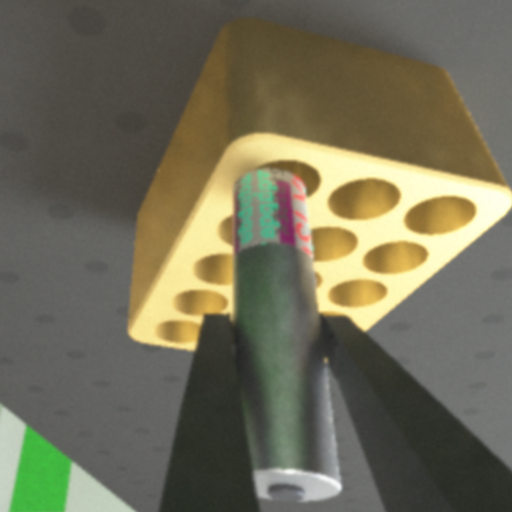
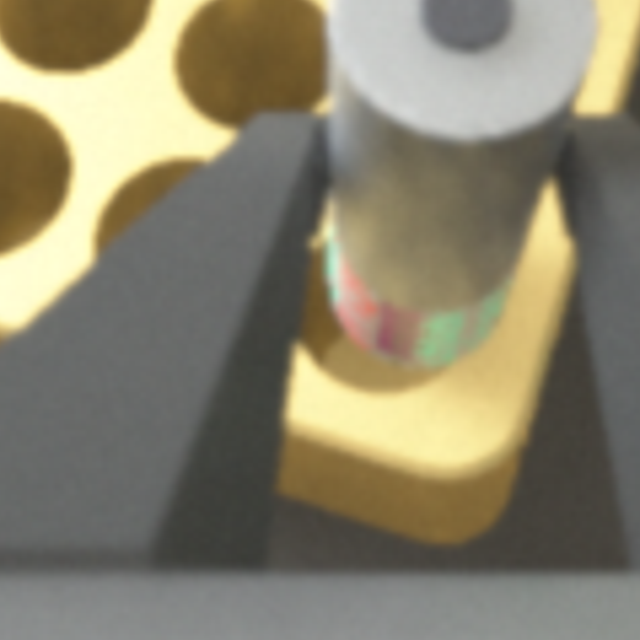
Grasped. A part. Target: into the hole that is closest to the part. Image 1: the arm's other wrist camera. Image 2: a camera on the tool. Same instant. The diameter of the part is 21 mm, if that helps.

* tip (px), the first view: [268, 190]
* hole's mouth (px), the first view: [283, 183]
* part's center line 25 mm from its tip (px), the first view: [272, 270]
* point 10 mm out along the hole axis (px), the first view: [288, 213]
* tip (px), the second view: [420, 282]
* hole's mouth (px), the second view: [383, 303]
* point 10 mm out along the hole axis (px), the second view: [381, 278]
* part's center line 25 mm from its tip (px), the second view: [432, 210]
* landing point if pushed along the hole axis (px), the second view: [420, 283]
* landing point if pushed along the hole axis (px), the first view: [268, 188]
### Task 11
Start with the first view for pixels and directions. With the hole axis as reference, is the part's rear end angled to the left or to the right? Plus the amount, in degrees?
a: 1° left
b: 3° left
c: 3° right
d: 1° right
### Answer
b
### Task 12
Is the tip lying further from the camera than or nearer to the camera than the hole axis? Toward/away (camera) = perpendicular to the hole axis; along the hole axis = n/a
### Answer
further
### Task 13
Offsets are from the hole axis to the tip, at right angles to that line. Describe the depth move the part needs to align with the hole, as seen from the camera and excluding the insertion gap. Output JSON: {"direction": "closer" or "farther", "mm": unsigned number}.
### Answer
{"direction": "closer", "mm": 1.7}
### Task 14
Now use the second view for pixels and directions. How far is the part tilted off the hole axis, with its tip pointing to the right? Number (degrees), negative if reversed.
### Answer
-3
